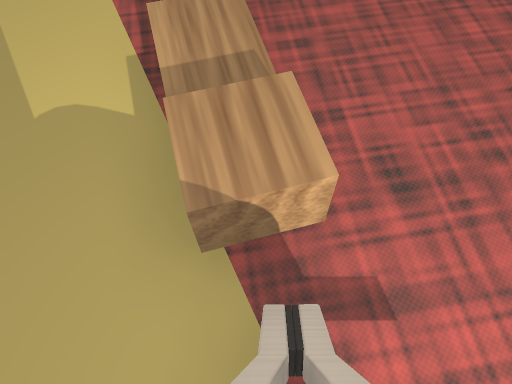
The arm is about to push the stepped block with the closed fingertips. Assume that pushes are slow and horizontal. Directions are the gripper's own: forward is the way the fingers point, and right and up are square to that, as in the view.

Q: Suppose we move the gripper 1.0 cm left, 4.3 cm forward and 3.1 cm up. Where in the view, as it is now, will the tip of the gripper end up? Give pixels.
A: (264, 196)

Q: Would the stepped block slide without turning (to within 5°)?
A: Yes.

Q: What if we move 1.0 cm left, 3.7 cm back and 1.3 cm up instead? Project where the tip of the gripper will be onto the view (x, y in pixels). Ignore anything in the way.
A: (264, 376)
